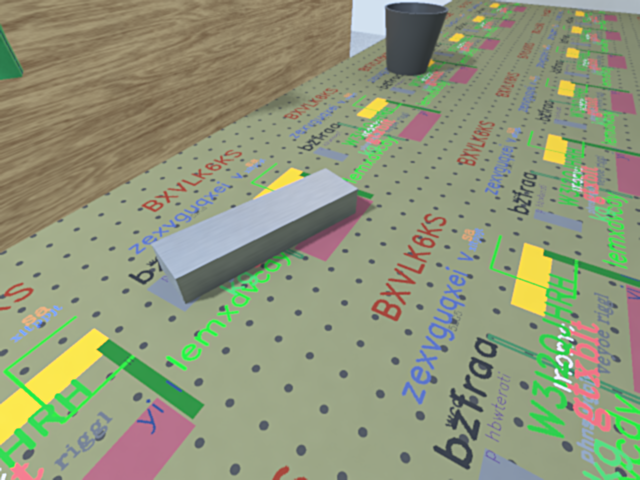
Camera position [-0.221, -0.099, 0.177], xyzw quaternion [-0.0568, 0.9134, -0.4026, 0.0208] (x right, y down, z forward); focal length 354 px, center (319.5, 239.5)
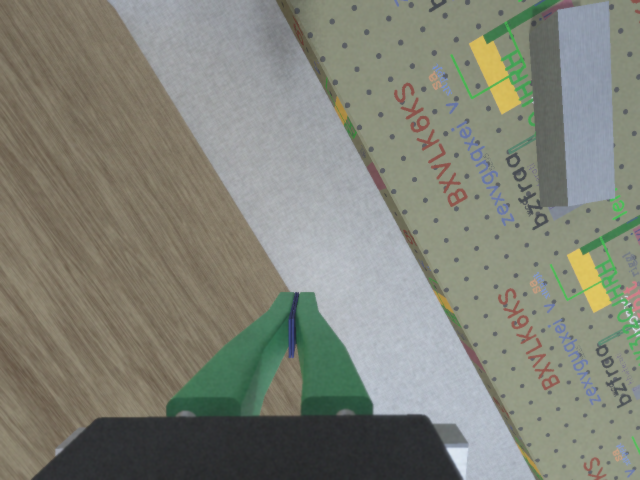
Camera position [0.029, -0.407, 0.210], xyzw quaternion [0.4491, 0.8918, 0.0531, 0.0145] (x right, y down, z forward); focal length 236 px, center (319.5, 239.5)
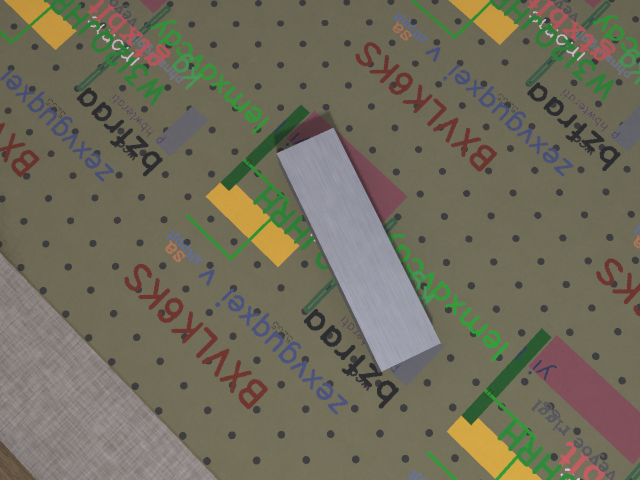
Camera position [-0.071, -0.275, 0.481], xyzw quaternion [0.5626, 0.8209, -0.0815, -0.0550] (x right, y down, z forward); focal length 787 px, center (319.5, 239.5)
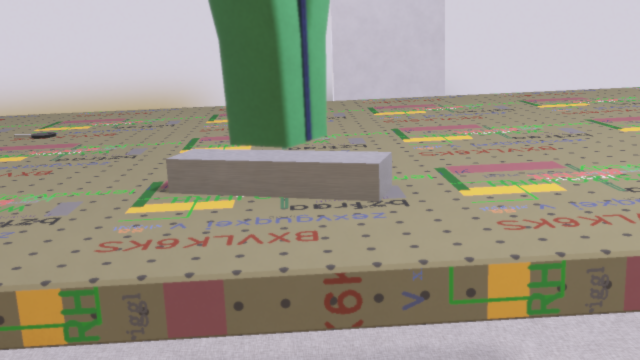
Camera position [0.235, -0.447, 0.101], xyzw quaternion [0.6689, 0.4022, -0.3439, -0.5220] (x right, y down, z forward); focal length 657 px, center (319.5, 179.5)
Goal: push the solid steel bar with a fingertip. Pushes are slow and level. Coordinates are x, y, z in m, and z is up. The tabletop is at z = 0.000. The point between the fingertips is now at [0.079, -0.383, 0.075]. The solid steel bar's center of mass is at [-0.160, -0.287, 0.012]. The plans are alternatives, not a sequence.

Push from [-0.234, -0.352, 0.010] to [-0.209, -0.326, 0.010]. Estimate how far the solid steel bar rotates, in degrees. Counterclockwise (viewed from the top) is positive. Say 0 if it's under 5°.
0

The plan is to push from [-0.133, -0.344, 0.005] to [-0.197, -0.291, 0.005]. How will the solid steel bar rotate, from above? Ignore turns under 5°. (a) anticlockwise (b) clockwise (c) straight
b

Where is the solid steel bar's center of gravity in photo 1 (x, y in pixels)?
[265, 226]

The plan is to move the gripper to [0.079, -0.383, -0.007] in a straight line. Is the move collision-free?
No.

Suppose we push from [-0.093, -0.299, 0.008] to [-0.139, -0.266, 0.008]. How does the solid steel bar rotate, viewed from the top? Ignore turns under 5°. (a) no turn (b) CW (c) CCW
c

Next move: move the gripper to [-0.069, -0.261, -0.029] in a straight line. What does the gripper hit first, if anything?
The table
